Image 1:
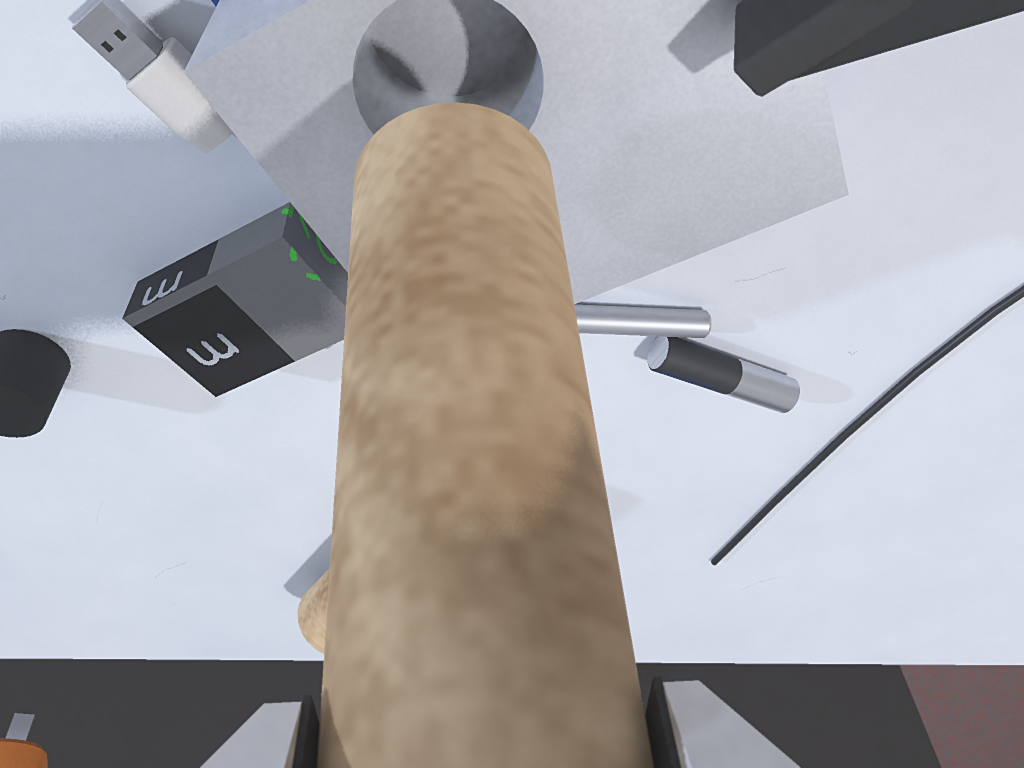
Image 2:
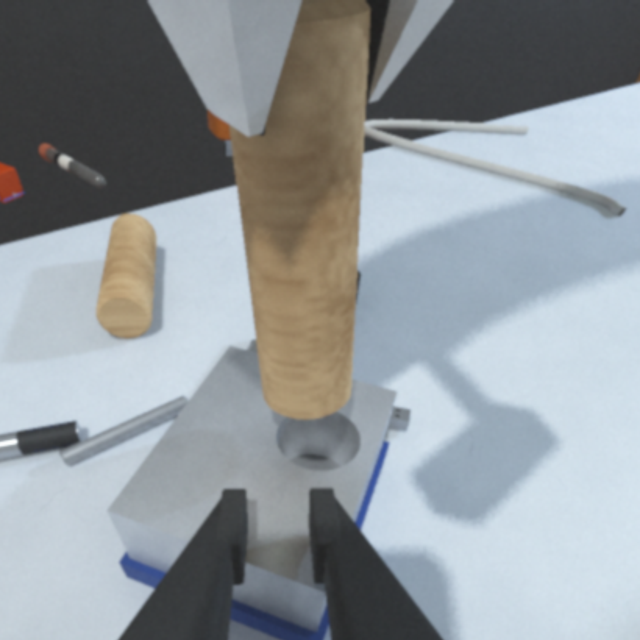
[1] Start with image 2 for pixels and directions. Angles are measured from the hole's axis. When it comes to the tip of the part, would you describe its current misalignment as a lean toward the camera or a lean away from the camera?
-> Toward
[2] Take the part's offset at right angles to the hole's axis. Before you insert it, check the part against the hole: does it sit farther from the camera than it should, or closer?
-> Farther
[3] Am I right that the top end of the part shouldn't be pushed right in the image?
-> No
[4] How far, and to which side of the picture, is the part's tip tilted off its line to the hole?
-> 6° to the right
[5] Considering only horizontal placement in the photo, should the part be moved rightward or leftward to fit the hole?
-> It should be moved rightward.
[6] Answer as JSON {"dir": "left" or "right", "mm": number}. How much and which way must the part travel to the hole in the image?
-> {"dir": "right", "mm": 5.1}
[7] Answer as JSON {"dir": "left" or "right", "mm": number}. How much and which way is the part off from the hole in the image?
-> {"dir": "left", "mm": 5.1}
